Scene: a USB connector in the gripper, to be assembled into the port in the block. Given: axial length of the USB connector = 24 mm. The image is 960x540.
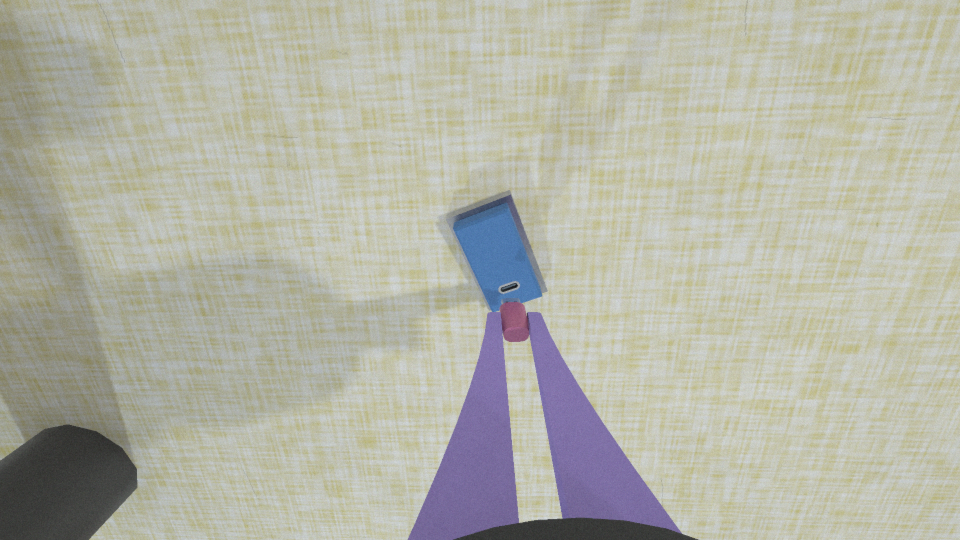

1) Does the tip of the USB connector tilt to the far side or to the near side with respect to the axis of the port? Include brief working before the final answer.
Tip at [510, 300]
20 mm back along its center line: [515, 328]
If it were straight, that would be at [513, 326]
The difference has a component of 1.9 px to the far side
At about 1.99 px/mm, that's 1.9 / 1.99 = 1.0 mm
Its rear end leans asin(1.0 / 20) = 3° that way, so its tip points to the near side
Answer: Near side

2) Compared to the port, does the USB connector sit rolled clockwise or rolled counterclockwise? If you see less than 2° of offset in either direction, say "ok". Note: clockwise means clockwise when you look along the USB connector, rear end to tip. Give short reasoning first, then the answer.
Across its tip, its midline runs from [501, 300] to [519, 299]
Matched to the port, that would run from [501, 303] to [519, 297]
So it's rolled about 22° clockwise
Answer: Clockwise

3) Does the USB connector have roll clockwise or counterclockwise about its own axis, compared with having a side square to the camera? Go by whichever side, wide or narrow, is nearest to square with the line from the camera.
Clockwise

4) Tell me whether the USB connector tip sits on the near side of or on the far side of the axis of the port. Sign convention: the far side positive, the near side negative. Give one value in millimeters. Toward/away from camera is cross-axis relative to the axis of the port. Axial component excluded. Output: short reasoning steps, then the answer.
Tip at [510, 300], port at [509, 287]
Gap along the axis ≈ 11.1 mm
Pushed straight in, it lands at [509, 287]
Its miss has a component of 0.0 px to the far side
Scale that way ≈ 1.82 px/mm
Offset = 0.0 / 1.82 = 0.0 mm
Answer: 0.0

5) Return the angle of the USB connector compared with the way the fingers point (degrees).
7°

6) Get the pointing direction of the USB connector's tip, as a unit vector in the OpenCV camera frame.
[-0.03, -0.52, 0.86]

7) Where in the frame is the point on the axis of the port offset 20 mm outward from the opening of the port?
[511, 311]

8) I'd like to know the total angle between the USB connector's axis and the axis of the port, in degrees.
3°
